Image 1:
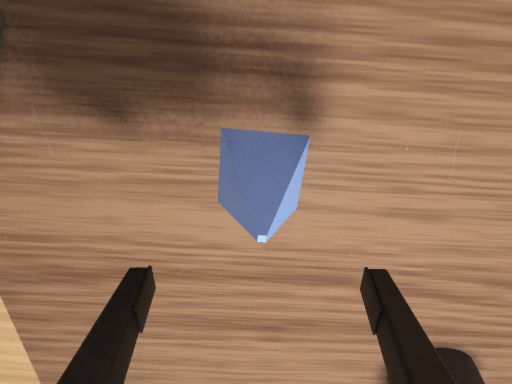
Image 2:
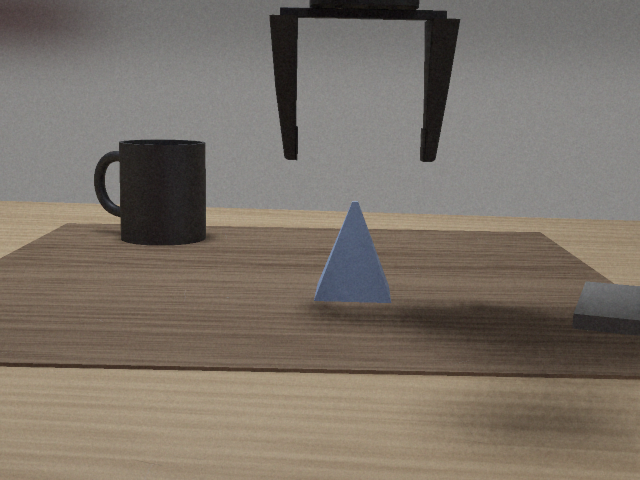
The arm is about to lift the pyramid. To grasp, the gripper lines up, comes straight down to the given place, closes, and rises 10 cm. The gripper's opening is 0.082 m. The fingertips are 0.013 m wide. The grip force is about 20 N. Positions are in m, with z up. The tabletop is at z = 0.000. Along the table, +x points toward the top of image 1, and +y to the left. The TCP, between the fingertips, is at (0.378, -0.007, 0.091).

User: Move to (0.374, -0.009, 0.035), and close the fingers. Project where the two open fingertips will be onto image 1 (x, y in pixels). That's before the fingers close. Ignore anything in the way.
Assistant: (184, 204) and (341, 205)

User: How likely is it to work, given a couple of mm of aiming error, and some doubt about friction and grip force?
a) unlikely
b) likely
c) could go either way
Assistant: b
